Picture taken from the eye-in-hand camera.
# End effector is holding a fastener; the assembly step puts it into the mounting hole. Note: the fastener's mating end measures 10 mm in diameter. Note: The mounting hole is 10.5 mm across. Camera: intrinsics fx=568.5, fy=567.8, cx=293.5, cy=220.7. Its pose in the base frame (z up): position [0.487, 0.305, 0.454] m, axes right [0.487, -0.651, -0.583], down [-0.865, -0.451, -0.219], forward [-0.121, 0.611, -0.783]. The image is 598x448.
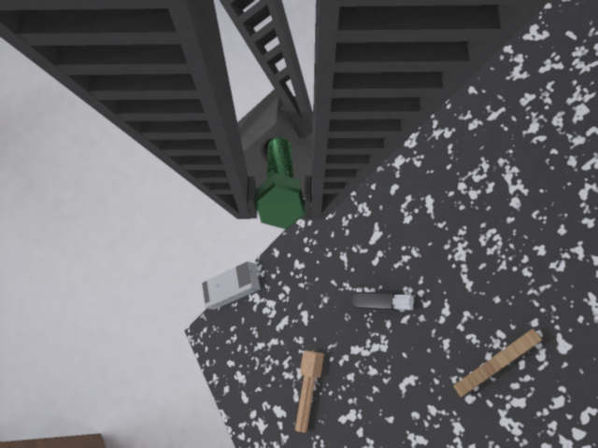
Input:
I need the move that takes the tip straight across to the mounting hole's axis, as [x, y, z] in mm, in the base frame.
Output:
[-3.5, 1.1, -0.4]
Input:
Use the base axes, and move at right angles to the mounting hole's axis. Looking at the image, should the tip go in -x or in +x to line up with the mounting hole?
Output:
-x
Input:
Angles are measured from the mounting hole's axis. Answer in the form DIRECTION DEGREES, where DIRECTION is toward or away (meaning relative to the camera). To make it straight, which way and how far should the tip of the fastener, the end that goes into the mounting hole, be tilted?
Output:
toward 2
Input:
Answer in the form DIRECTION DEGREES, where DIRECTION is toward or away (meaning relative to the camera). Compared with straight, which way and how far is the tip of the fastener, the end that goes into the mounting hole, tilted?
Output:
away 2
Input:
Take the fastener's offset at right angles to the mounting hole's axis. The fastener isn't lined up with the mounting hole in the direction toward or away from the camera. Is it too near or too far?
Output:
Too near
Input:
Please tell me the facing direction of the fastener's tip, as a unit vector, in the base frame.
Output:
[0.28, 0.77, -0.58]
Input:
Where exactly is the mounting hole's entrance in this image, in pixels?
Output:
(275, 151)
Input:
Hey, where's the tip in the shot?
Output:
(280, 147)
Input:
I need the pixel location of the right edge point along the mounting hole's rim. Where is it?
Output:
(287, 152)
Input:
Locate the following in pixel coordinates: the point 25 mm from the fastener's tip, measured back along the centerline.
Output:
(280, 170)
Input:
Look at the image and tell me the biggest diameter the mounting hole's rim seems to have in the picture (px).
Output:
24
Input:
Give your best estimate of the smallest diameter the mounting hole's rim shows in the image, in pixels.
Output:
23
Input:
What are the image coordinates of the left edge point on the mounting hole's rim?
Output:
(263, 149)
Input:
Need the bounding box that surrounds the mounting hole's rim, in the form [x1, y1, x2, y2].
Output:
[263, 139, 287, 162]
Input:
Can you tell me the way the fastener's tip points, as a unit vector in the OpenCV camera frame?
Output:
[-0.03, -0.46, 0.89]
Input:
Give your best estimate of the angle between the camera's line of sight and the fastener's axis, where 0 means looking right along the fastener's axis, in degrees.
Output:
20
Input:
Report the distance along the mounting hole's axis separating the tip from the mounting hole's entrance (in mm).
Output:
3.9
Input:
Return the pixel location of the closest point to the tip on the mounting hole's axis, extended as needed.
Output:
(274, 154)
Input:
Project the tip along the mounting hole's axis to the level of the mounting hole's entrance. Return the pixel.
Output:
(280, 144)
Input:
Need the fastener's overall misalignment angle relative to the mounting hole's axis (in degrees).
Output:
3
